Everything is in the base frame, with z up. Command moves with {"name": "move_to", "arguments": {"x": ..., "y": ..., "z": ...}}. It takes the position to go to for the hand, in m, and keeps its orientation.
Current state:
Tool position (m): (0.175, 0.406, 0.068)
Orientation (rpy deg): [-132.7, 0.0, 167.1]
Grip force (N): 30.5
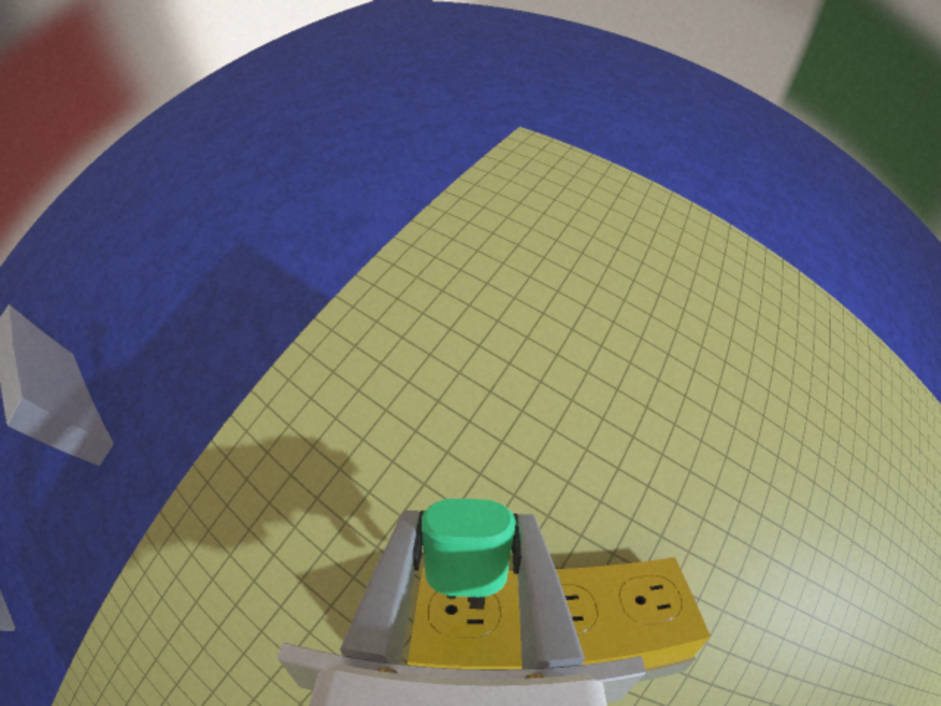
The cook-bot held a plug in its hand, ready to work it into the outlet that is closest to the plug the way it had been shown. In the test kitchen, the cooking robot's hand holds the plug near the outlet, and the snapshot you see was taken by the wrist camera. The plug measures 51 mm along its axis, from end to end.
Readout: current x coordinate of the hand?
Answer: 0.175 m
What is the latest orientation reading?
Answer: [-132.7, 0.0, 167.1]
